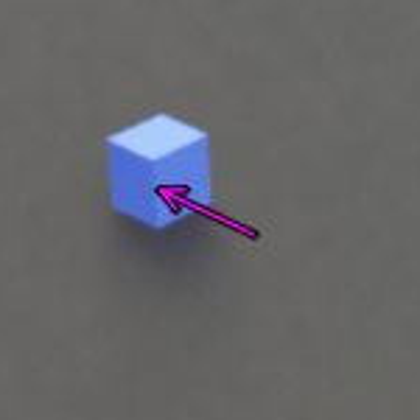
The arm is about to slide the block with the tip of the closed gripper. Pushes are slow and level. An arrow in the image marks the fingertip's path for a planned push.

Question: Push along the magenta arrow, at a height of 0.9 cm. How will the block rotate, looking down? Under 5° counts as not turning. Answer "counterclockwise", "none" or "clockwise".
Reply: clockwise
